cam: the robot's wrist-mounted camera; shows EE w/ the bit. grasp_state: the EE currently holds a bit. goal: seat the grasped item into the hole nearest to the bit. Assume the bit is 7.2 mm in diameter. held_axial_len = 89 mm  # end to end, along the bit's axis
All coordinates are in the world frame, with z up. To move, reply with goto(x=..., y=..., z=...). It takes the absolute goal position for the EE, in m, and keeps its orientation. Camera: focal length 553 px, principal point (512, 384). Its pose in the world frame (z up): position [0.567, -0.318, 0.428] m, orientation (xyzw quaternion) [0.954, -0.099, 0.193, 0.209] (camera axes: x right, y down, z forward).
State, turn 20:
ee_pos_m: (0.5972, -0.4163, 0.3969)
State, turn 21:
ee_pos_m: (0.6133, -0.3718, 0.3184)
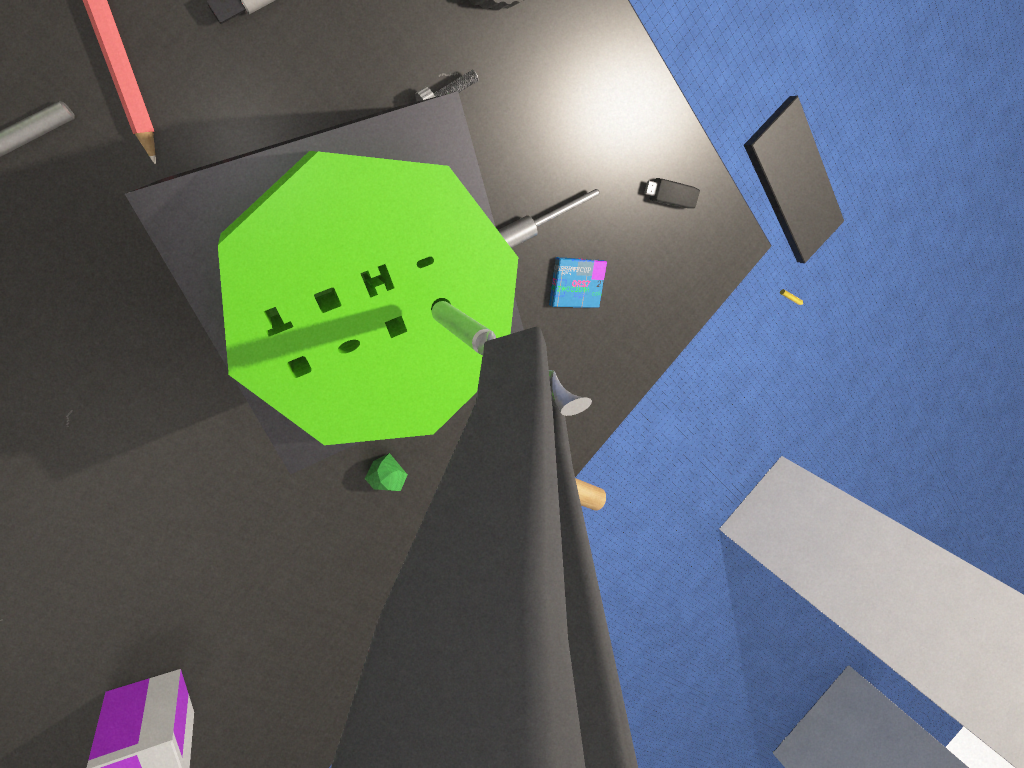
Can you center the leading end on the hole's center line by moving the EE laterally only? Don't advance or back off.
goto(x=0.6166, y=-0.3746, z=0.3184)

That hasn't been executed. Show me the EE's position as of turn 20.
(0.5972, -0.4163, 0.3969)
